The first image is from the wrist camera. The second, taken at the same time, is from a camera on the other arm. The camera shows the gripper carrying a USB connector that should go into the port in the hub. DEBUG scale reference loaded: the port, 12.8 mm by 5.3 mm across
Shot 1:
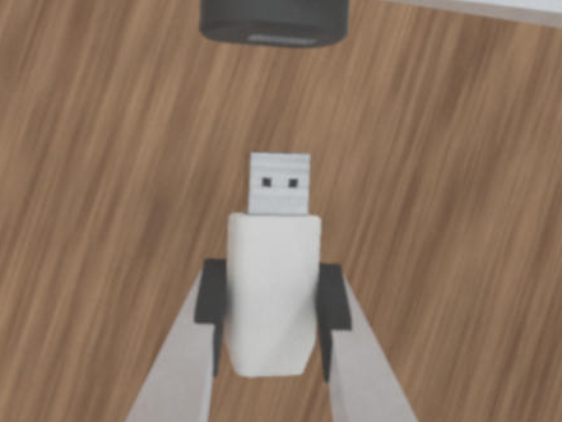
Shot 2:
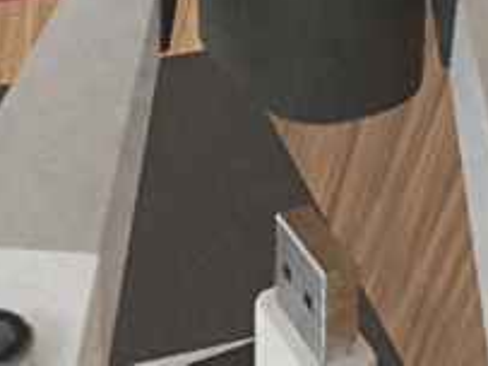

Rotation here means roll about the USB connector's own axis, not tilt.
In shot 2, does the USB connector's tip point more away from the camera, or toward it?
Toward

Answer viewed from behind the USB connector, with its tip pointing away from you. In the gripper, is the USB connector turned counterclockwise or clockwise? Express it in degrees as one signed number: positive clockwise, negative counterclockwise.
17

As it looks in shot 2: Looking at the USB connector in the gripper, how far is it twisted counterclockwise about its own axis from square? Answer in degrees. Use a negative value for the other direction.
17

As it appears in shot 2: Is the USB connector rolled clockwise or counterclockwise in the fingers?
Counterclockwise

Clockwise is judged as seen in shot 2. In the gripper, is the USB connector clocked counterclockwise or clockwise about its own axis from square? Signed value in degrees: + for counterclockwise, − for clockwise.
17
